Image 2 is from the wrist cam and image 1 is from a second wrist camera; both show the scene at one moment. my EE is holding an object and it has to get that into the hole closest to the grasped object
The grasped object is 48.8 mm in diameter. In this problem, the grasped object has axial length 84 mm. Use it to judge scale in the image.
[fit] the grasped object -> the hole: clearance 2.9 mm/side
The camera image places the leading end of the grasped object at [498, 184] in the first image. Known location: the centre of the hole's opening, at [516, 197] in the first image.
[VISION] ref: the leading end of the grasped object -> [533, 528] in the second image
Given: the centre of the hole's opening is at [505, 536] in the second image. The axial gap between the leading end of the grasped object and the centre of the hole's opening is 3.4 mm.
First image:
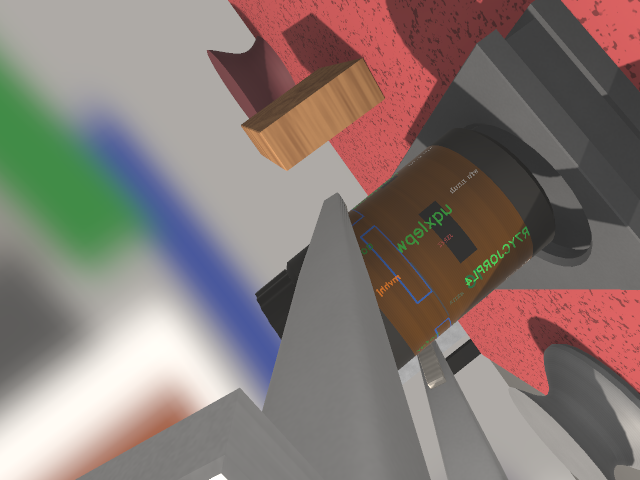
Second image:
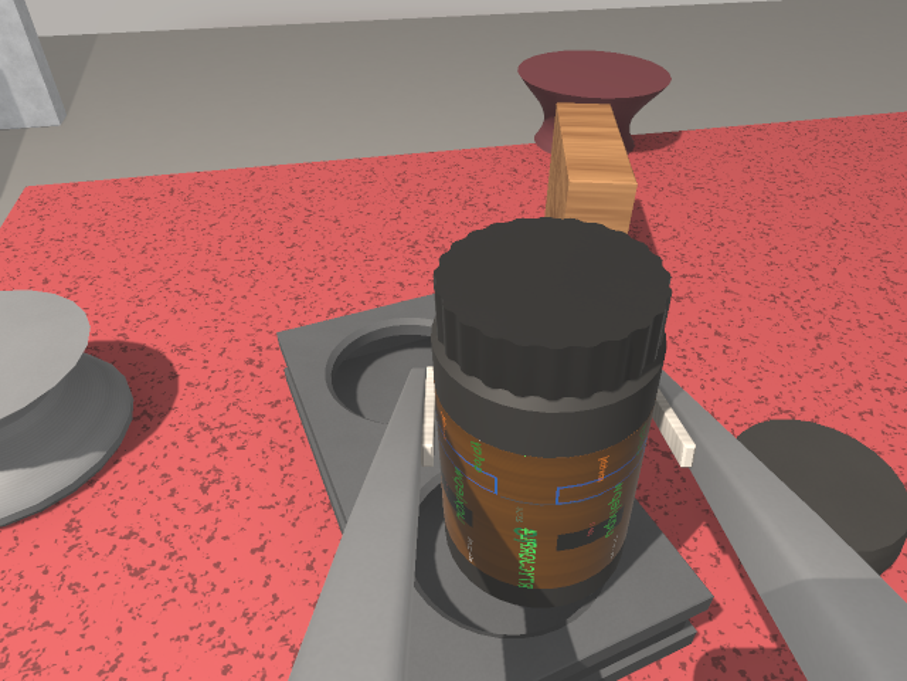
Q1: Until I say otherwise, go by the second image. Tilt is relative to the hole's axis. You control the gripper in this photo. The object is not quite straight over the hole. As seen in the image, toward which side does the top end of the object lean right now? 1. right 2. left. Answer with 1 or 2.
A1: 2

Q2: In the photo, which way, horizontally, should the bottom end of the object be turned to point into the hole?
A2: Left

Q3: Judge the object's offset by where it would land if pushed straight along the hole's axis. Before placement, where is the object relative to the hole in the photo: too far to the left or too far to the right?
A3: It's too far to the right.

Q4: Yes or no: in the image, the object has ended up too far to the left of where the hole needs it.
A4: No

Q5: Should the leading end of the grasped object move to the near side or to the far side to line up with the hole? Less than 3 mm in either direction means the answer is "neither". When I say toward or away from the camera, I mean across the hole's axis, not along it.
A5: neither

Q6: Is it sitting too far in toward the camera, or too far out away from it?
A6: Too far out away from it
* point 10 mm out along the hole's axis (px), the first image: [493, 215]
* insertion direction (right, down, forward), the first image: [0.80, -0.60, 0.06]
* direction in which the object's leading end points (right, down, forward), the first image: [0.77, -0.63, 0.05]
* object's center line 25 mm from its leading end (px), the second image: [537, 469]
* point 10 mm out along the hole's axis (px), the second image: [507, 514]
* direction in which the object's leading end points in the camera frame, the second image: [0.04, 0.78, 0.63]
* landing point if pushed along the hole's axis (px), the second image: [532, 535]
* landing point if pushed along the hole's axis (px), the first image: [506, 178]
